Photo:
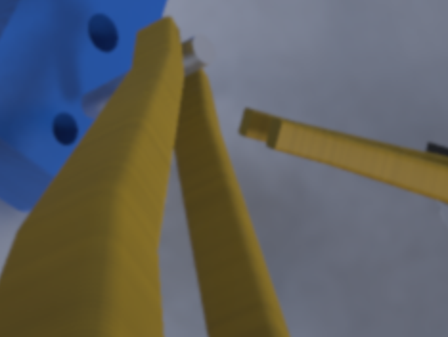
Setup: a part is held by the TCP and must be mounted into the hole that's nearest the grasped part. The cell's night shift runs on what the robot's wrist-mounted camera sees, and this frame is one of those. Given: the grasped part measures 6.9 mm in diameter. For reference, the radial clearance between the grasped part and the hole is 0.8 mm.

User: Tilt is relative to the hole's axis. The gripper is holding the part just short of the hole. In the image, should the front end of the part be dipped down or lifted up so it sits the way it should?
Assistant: up
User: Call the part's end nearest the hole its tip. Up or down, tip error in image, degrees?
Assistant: Down 6°
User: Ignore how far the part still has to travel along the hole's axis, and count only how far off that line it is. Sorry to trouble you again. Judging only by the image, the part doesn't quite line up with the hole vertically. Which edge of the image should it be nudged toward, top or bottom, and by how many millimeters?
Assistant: Bottom, 3.6 mm
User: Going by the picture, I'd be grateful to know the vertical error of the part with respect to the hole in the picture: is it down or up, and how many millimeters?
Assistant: Up, 3.6 mm
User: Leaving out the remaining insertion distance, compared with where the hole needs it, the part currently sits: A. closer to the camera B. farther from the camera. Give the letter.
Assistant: B
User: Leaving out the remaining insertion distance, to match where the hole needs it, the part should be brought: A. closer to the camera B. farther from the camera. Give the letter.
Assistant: A
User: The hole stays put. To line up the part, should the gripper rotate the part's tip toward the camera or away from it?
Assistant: Rotate the tip 3° toward the camera.
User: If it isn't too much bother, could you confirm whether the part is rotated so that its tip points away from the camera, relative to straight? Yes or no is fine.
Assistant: Yes
